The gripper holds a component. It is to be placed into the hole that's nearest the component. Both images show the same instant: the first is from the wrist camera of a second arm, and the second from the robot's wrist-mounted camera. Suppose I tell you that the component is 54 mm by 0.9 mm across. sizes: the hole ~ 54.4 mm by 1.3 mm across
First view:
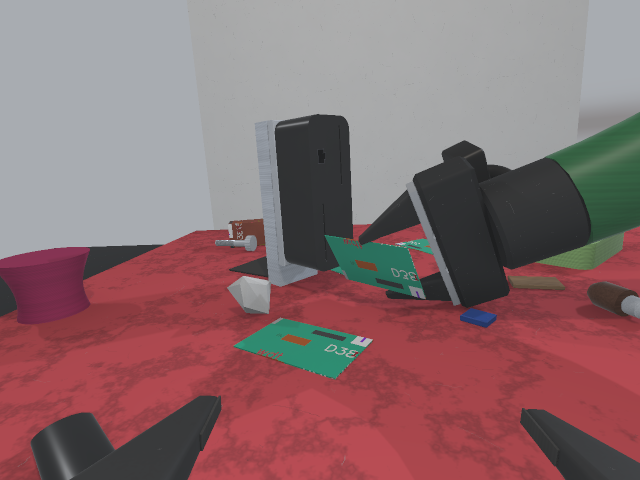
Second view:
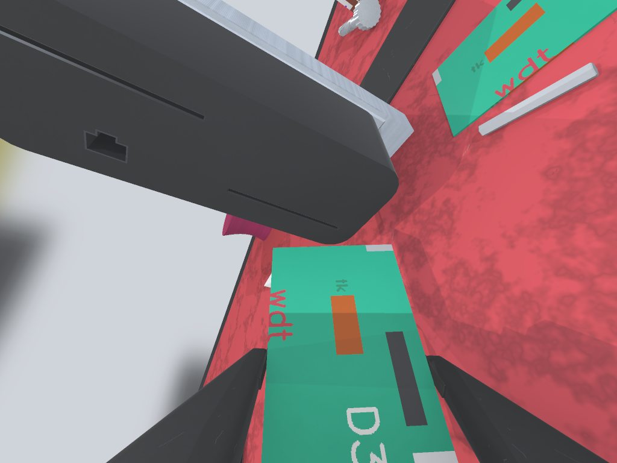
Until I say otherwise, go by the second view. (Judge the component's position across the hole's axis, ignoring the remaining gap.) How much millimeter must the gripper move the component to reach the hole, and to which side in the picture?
19 mm to the left

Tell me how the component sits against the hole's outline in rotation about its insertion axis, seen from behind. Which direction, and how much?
Counterclockwise, 29 degrees

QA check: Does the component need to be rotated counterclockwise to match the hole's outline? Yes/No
No

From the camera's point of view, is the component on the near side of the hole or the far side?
The far side.

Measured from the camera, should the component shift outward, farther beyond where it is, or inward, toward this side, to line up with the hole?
Inward

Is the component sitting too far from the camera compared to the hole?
Yes
